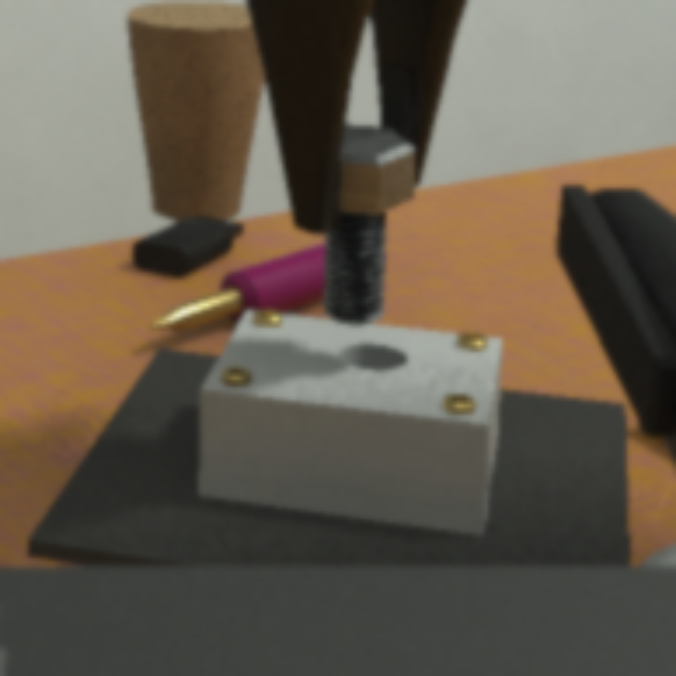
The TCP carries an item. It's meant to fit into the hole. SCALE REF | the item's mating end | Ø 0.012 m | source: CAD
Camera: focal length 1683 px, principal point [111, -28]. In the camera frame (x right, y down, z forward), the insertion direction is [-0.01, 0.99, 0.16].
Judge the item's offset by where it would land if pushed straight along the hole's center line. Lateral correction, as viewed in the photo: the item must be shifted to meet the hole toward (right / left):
Right
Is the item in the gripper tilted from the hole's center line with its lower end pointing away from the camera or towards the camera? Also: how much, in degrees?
away, 5°
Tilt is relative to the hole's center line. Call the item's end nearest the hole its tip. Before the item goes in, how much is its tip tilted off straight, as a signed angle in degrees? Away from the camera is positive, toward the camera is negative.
+5°
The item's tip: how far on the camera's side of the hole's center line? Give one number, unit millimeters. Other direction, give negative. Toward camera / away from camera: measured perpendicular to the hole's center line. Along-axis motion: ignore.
3.5
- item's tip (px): [353, 312]
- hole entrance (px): [372, 356]
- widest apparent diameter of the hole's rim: 70 px
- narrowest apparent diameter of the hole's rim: 26 px
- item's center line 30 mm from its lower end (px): [356, 166]
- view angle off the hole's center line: 68°
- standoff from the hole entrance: 10.1 mm
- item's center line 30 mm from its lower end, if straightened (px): [358, 162]
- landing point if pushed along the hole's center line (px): [352, 362]
